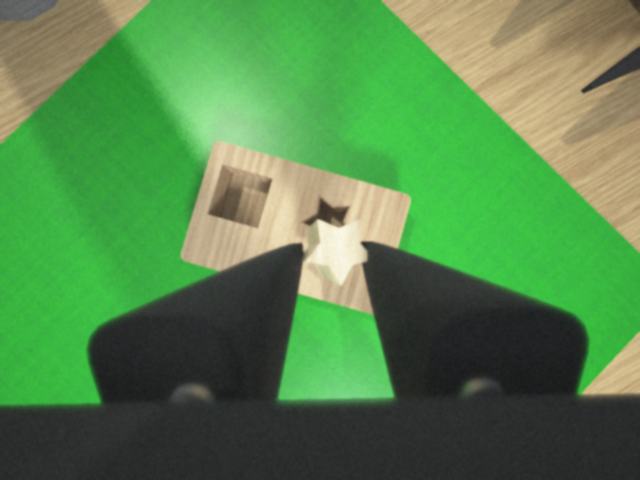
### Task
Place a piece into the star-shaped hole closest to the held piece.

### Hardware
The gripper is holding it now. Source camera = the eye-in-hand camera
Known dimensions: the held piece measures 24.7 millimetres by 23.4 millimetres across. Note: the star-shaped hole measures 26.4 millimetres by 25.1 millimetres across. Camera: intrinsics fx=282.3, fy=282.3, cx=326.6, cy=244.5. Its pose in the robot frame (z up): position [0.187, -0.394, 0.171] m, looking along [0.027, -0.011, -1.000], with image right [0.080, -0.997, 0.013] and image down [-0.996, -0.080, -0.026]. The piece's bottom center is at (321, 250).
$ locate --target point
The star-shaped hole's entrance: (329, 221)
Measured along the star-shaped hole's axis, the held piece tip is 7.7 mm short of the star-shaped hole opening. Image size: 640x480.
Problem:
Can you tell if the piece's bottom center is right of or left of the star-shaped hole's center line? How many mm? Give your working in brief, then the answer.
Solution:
Bottom at (321, 250), star-shaped hole at (329, 221)
Gap along the axis ≈ 7.7 mm
Pushed straight in, it lands at (321, 250)
Its miss has a component of 7.6 px left
Scale that way ≈ 1.88 px/mm
Offset = 7.6 / 1.88 = 4.0 mm
So: Left, 4.0 mm

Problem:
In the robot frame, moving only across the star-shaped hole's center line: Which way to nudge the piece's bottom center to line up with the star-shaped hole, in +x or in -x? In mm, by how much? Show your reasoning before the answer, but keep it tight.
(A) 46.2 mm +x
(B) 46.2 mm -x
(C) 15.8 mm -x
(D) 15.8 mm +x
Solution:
Move right ≈ 4.1 mm, along [0.08, -1.00, 0.00]
Move down in the image ≈ -15.5 mm, along [-1.00, -0.08, 0.00]
x: 4.1 × 0.08 + -15.5 × -1.0 = 15.8 mm
So: D

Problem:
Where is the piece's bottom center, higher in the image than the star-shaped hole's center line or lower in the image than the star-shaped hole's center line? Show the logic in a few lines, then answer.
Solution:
Bottom at (321, 250), star-shaped hole at (329, 221)
Gap along the axis ≈ 7.7 mm
Pushed straight in, it lands at (321, 250)
Its miss has a component of 29.1 px down in the image
Scale that way ≈ 1.88 px/mm
Offset = 29.1 / 1.88 = 15.5 mm
So: Lower

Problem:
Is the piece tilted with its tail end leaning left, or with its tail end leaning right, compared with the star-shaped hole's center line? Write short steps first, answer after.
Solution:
Bottom at (321, 250)
30 mm back along its center line: (332, 249)
If it were straight, that would be at (321, 250)
The difference has a component of 11.8 px right
At about 2.52 px/mm, that's 11.8 / 2.52 = 4.7 mm
Its tail end leans asin(4.7 / 30) = 9° that way, so its bottom points left
So: Right

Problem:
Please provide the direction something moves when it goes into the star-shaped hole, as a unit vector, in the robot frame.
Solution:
[0.00, 0.00, -1.00]

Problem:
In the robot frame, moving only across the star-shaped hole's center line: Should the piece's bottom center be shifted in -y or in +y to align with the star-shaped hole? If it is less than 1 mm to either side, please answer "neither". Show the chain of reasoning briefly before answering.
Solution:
Move right ≈ 4.1 mm, along [0.08, -1.00, 0.00]
Move down in the image ≈ -15.5 mm, along [-1.00, -0.08, 0.00]
y: 4.1 × -1.0 + -15.5 × -0.08 = -2.9 mm
So: -y

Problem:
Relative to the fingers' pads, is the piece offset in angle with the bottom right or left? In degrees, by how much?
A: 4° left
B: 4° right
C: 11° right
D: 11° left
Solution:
D

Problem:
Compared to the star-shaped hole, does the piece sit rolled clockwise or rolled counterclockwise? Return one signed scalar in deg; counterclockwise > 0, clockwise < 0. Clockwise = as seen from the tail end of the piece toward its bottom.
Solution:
18

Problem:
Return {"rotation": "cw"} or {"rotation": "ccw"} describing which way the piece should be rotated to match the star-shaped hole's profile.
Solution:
{"rotation": "cw"}
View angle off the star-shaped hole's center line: 6°
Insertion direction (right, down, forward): [-0.01, 0.03, 1.00]
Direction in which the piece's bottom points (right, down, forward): [-0.17, 0.03, 0.98]
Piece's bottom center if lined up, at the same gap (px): (329, 219)
